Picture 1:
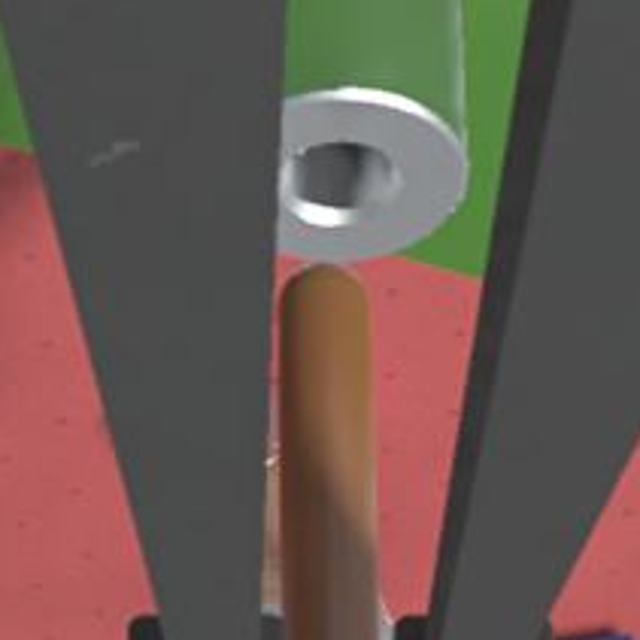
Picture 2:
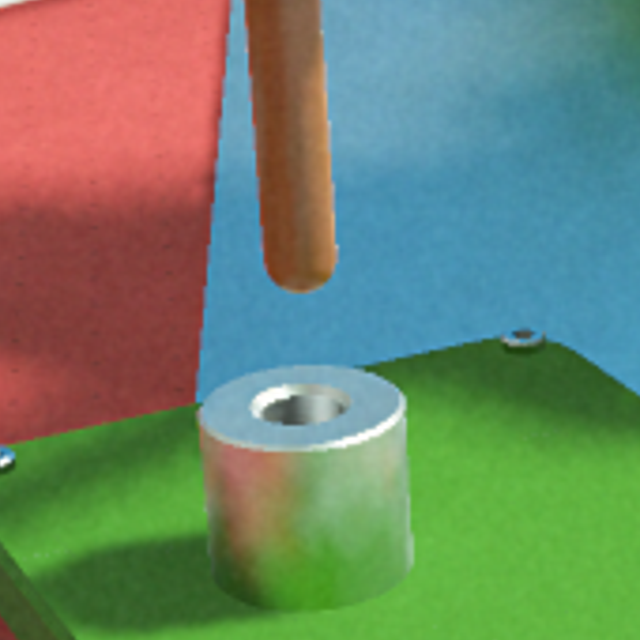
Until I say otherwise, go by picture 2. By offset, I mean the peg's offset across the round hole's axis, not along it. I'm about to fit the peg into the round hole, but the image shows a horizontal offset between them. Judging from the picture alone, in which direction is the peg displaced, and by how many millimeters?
Right, 0.8 mm.
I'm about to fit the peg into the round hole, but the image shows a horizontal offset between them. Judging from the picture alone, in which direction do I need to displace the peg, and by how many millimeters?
Left, 0.8 mm.
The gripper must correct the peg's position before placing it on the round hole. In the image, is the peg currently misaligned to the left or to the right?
To the right
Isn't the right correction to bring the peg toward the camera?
Yes
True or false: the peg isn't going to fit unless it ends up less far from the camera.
True
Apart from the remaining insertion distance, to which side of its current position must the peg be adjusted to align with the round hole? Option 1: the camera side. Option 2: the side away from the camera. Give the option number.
1
